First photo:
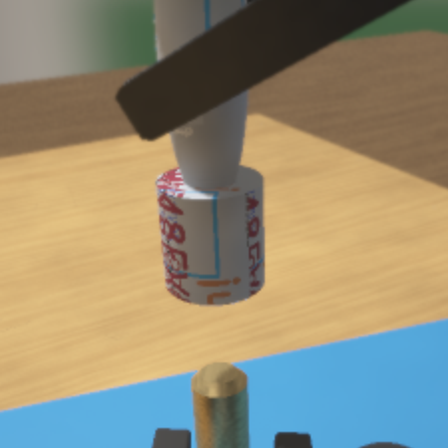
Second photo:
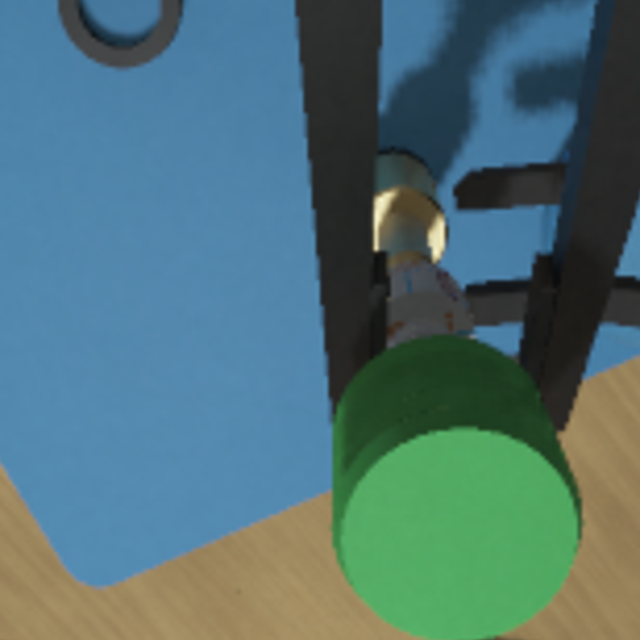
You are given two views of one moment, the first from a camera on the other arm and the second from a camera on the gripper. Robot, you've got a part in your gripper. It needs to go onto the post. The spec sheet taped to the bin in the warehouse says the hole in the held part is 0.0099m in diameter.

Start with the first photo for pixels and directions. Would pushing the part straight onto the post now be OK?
Yes. It's lined up and straight, so guide it straight on.
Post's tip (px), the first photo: (219, 372)
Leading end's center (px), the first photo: (215, 282)
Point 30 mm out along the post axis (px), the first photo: (210, 200)
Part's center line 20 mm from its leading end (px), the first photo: (208, 153)
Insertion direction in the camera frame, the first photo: [0.01, 0.84, 0.54]
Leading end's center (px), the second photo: (415, 311)
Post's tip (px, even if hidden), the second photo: (409, 282)
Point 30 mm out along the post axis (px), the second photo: (420, 338)
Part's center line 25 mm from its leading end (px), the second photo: (425, 365)
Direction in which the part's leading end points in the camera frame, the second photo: [-0.01, -0.40, 0.92]
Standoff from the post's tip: 16.8 mm
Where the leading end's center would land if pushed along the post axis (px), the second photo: (409, 281)
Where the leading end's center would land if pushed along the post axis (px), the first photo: (220, 372)
